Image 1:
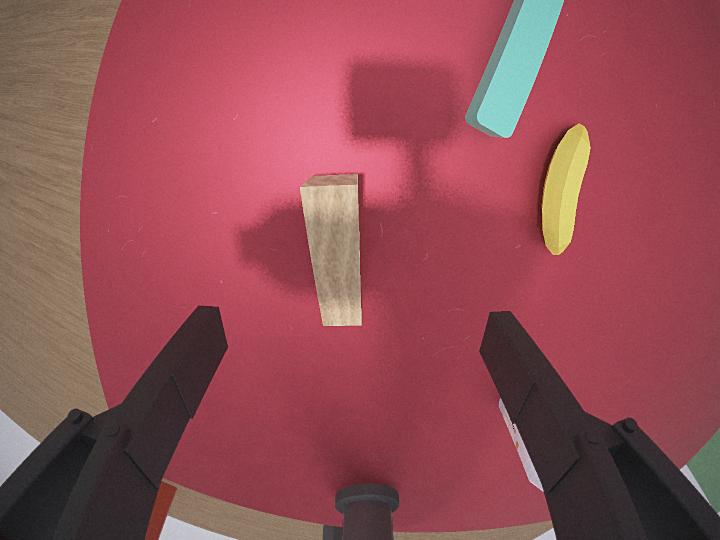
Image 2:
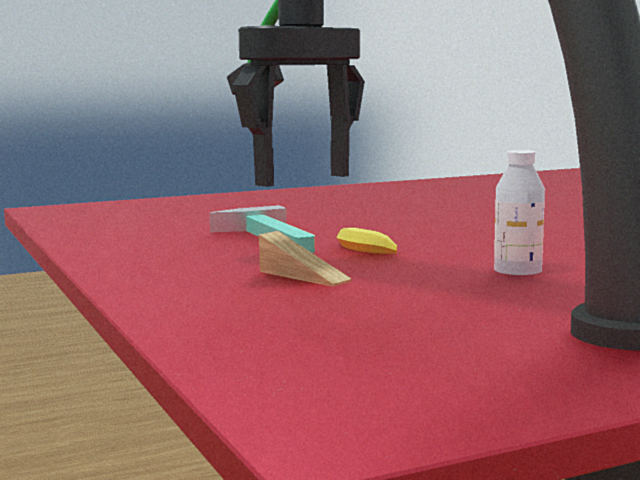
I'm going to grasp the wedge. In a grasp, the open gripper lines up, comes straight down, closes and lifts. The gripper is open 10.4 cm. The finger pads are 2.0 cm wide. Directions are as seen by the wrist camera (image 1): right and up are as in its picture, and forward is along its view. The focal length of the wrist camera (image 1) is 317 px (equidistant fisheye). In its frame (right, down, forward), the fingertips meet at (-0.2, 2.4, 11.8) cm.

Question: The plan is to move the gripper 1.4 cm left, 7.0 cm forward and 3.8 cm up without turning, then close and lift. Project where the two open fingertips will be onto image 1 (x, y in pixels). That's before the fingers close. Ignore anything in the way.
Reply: (248, 245) and (418, 248)

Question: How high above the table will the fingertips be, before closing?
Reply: 2.5 cm

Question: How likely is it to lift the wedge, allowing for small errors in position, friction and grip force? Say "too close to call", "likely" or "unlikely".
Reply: likely

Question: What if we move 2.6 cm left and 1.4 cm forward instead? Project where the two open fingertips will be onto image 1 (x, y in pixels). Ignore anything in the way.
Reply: (186, 319) and (414, 328)

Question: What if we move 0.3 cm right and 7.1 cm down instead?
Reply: (246, 475) and (473, 476)

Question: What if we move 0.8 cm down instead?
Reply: (225, 347) and (483, 352)

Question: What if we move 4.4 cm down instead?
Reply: (233, 426) and (475, 429)

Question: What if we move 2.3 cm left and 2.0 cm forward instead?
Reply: (198, 318) and (419, 325)

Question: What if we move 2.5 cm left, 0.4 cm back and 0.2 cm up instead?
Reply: (166, 321) and (426, 332)

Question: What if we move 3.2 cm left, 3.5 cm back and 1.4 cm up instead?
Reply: (103, 297) and (424, 311)

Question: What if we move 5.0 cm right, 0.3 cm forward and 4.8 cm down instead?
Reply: (350, 438) and (563, 417)
